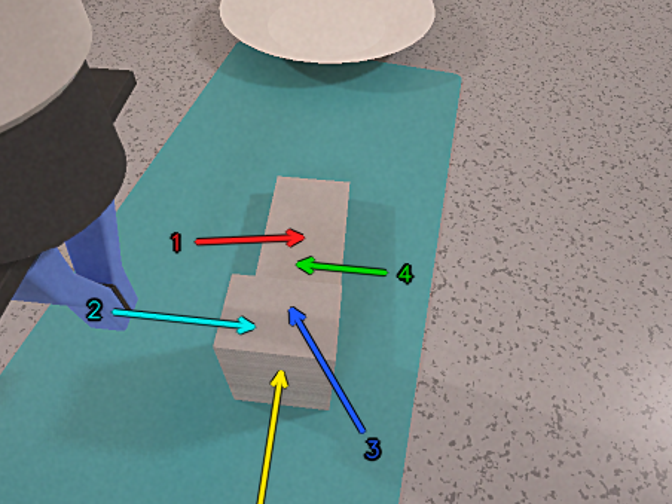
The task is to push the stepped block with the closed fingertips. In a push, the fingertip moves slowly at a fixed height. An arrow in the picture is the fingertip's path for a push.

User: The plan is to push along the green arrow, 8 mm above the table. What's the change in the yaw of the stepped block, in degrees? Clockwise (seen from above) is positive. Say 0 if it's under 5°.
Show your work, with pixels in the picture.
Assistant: The push goes from [385, 272] to [299, 264].
In the picture, it goes mostly left.
The center of mass is at [293, 299]. Projected to the push's height, it's at [294, 311].
The push's line passes above the center of mass.
Pushing left, above the center of mass, turns it counterclockwise.
Answer: -26
